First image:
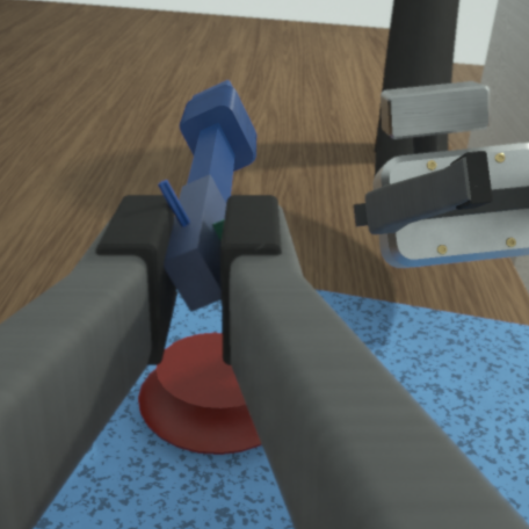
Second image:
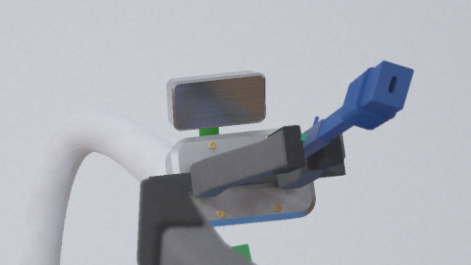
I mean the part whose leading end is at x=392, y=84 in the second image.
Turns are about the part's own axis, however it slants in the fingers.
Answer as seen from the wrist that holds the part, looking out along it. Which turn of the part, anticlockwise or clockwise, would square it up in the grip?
Clockwise

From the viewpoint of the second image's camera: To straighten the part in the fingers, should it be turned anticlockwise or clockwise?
Anticlockwise

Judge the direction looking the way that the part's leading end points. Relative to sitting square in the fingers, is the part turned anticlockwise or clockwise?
Anticlockwise
